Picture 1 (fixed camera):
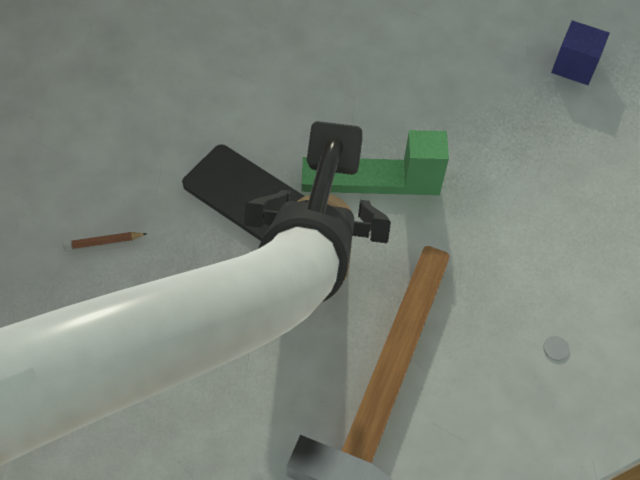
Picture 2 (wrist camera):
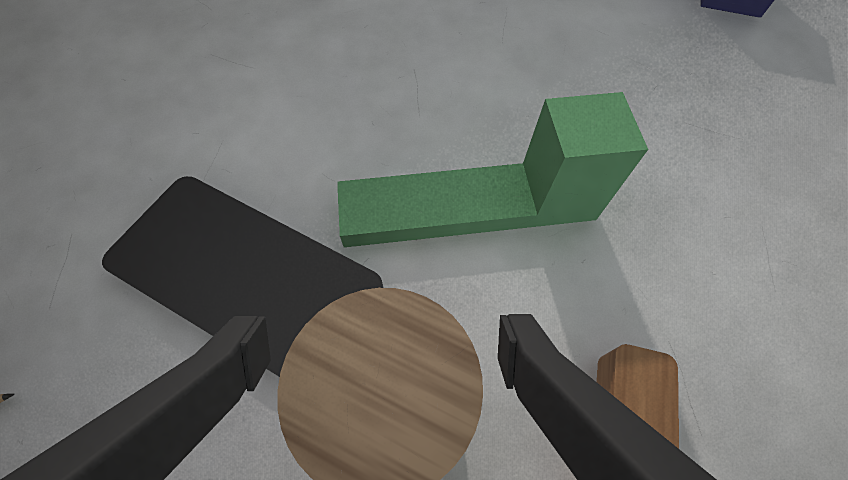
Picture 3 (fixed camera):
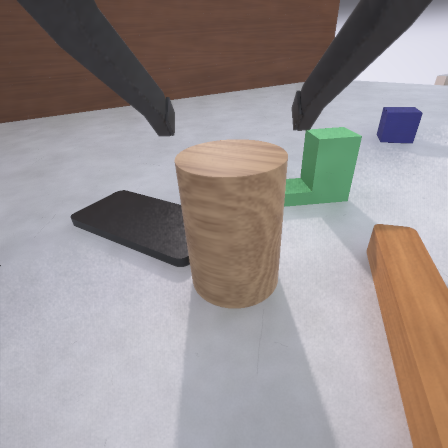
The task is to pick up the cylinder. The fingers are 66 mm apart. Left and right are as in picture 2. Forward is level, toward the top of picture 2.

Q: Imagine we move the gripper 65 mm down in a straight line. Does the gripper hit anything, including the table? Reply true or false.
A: true
